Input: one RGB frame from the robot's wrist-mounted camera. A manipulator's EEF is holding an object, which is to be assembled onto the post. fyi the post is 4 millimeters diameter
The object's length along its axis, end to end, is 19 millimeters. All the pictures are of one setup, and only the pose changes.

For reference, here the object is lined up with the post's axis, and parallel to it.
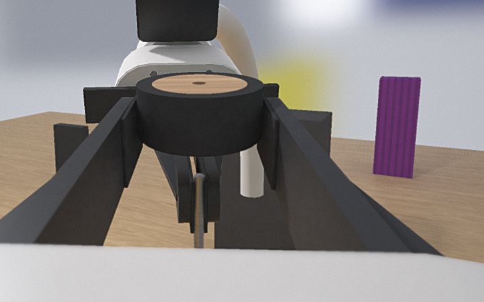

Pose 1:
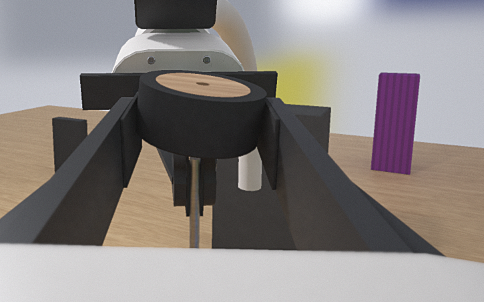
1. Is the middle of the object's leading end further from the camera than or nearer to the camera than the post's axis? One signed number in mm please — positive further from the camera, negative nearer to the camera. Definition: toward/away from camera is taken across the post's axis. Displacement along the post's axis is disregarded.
0.1
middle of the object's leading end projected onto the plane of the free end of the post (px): (195, 157)
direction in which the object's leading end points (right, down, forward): [-0.11, 0.95, 0.29]

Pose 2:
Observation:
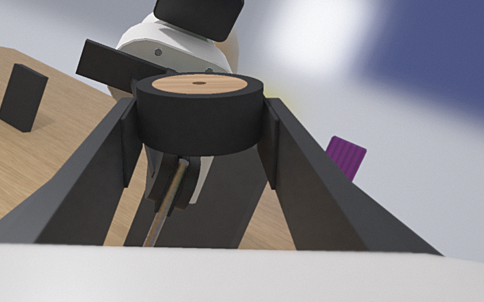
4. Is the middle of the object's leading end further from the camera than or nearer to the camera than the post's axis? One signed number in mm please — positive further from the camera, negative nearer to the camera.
-3.5
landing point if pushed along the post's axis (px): (186, 166)
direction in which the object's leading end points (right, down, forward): [0.01, 0.96, 0.28]

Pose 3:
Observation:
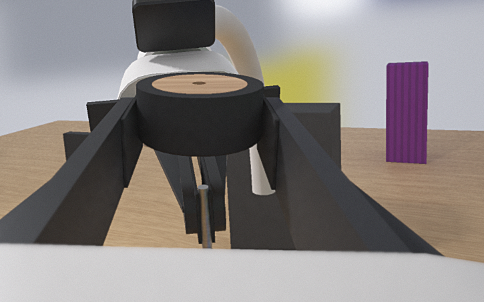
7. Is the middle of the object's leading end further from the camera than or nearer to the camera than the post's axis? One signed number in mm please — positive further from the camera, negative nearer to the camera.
-1.1
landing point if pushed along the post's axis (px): (202, 188)
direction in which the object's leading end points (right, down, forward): [0.01, 0.96, 0.28]

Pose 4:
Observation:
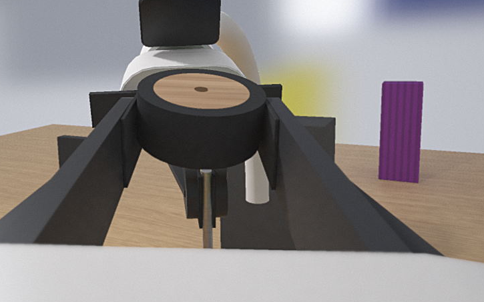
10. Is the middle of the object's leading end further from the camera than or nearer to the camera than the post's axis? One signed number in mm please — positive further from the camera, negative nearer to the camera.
-3.2
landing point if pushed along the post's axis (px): (198, 174)
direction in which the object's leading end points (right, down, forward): [-0.05, 0.91, 0.42]

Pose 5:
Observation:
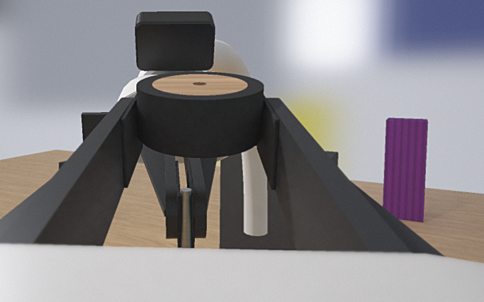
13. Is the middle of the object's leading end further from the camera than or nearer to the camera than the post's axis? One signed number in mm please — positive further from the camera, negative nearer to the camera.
-3.2
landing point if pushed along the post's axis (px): (198, 192)
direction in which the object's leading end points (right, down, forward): [0.01, 0.96, 0.29]

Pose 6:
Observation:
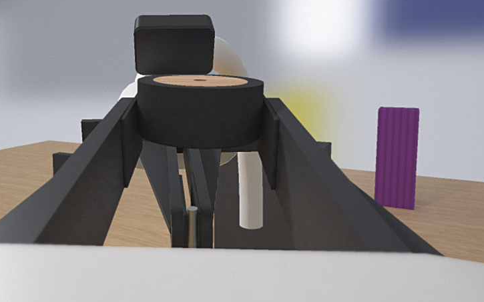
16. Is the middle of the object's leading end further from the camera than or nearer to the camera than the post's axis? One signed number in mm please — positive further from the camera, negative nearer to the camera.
-1.1
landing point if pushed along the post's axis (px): (198, 209)
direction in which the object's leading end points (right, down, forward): [-0.02, 0.98, 0.20]

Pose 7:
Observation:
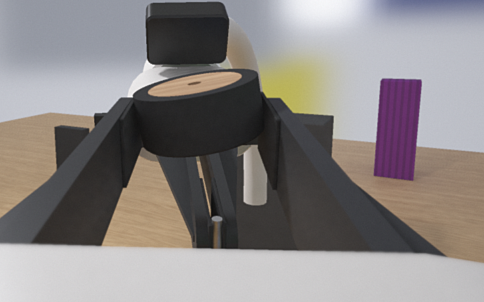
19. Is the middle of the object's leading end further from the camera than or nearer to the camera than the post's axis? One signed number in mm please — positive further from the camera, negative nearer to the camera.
3.6
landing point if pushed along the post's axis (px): (203, 213)
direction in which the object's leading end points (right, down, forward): [0.18, 0.95, 0.25]
